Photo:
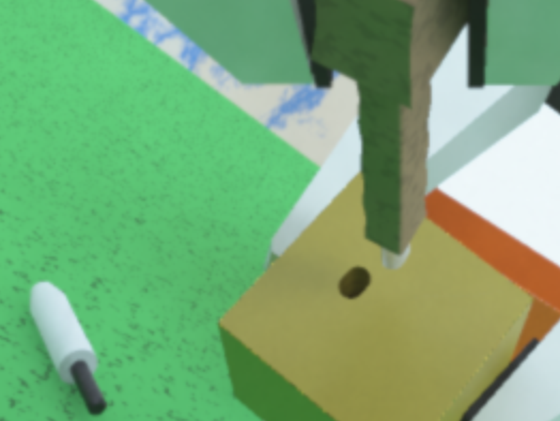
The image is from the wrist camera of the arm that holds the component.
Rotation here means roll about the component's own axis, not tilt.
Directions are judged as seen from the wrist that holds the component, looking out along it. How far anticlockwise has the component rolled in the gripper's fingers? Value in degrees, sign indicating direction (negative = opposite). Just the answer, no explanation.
-28
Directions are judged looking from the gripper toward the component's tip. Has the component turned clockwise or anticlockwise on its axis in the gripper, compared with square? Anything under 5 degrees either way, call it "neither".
clockwise
